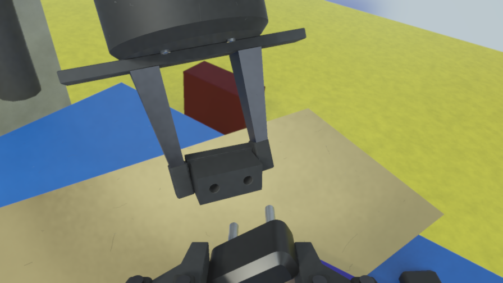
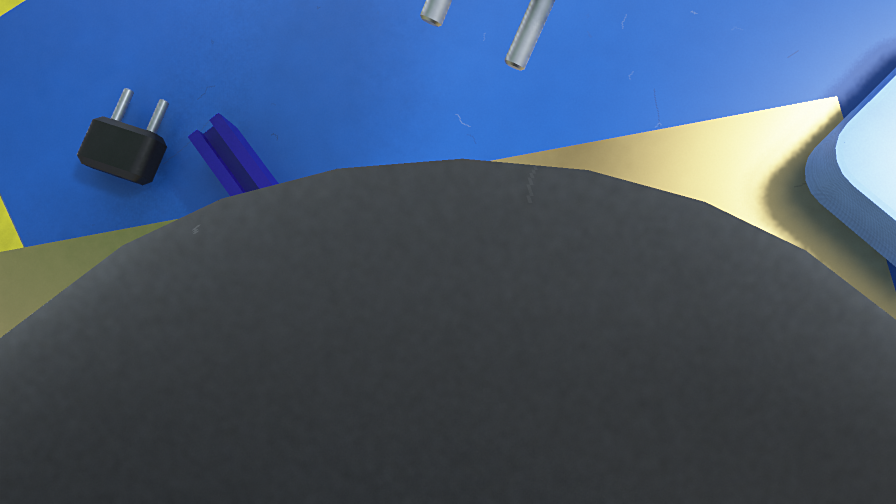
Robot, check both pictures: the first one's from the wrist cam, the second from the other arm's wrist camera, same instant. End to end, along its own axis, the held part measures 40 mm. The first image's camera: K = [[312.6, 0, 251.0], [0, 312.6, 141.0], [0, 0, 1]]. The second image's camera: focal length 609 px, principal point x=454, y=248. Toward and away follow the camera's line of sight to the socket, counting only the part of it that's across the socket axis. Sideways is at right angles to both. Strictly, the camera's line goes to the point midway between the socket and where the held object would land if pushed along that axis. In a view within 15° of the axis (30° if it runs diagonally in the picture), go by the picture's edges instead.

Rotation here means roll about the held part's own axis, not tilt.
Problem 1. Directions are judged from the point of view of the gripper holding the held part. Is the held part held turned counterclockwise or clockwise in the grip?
Counterclockwise
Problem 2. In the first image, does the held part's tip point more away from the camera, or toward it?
Away
